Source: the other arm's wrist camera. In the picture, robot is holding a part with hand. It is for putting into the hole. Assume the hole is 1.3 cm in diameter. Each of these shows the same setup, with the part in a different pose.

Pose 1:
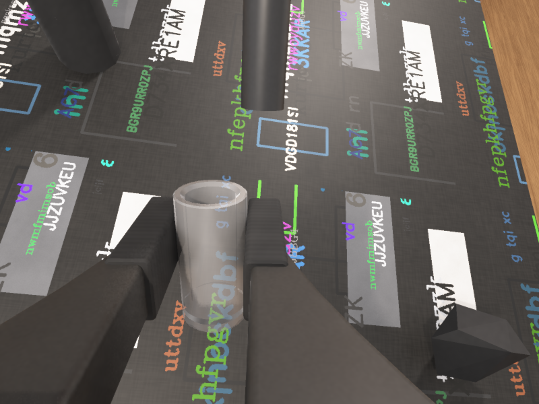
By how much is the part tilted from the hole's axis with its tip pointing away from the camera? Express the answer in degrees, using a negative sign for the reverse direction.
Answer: -1
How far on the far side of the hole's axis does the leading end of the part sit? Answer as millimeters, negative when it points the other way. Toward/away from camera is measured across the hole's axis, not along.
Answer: 19.7
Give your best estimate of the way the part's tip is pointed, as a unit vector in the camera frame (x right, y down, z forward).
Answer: [-0.05, 0.92, 0.38]

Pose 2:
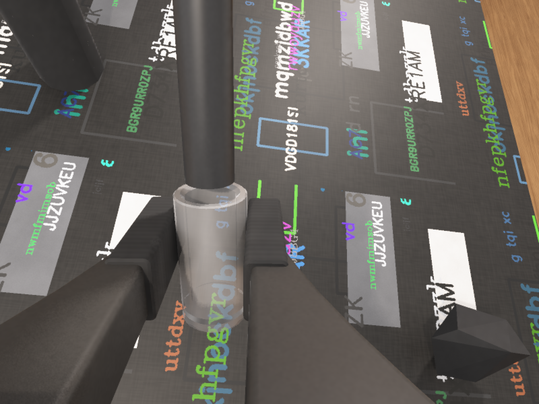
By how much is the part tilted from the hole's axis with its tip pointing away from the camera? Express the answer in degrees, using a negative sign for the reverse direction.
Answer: 0
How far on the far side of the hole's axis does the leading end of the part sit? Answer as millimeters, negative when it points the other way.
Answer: 0.0
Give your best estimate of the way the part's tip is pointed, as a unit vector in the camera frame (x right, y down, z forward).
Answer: [-0.02, 0.92, 0.40]

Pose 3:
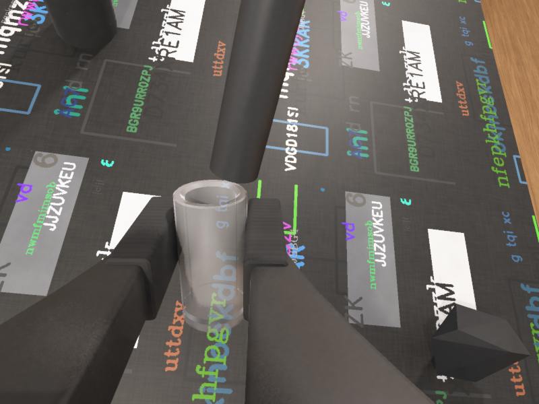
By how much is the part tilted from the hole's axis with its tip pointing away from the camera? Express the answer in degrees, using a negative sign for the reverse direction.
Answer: 10
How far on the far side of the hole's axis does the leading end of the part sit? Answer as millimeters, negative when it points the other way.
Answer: 0.6
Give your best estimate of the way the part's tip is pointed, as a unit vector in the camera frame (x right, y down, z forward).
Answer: [-0.24, 0.82, 0.51]

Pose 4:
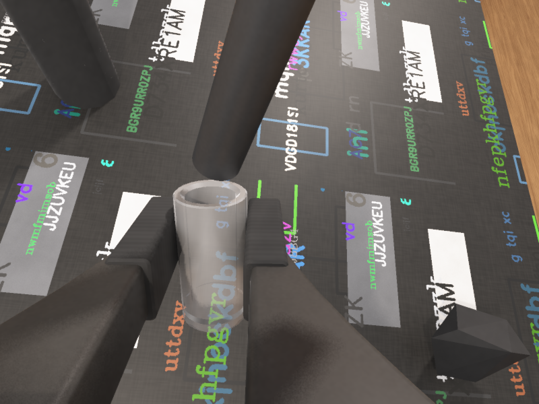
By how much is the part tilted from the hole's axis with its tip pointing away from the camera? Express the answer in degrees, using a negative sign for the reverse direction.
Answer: 31
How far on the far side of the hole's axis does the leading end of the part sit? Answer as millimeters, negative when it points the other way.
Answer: 2.0
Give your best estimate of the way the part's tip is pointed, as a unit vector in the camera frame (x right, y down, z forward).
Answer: [-0.34, 0.57, 0.75]

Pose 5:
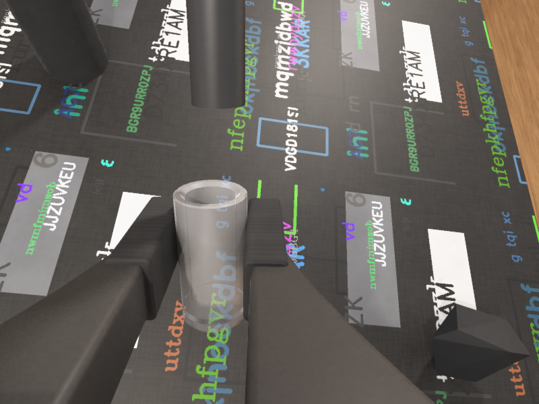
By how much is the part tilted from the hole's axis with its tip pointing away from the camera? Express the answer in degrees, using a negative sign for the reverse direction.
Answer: 0
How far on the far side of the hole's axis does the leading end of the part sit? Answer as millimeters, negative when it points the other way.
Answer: 0.7
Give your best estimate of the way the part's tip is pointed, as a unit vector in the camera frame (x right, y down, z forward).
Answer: [-0.02, 0.92, 0.40]

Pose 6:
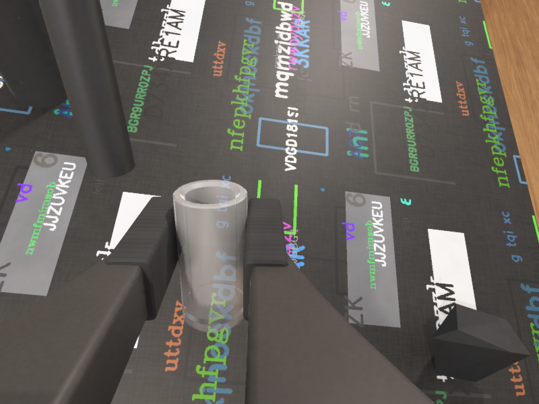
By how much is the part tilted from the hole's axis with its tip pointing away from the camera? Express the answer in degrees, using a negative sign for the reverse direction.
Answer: 9
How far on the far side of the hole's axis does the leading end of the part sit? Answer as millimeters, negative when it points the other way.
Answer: 21.6
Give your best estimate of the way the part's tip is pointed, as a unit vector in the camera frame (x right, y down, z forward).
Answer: [0.00, 0.83, 0.56]

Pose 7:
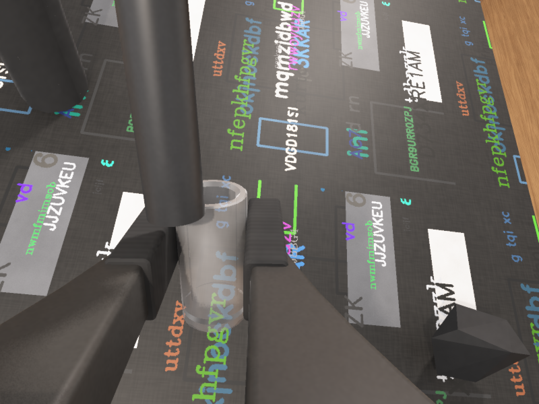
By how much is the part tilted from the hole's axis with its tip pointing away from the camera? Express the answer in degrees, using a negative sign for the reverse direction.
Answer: -2
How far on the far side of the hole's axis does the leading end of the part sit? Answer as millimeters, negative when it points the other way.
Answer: -13.5
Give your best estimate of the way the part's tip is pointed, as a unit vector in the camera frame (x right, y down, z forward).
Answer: [0.01, 0.92, 0.38]

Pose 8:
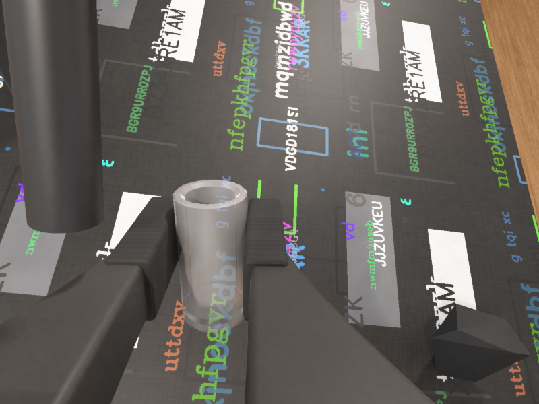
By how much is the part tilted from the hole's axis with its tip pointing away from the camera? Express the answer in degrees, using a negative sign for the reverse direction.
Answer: -2
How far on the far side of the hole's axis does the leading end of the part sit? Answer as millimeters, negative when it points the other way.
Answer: -18.2
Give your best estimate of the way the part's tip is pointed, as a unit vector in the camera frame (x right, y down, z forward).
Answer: [-0.11, 0.94, 0.33]
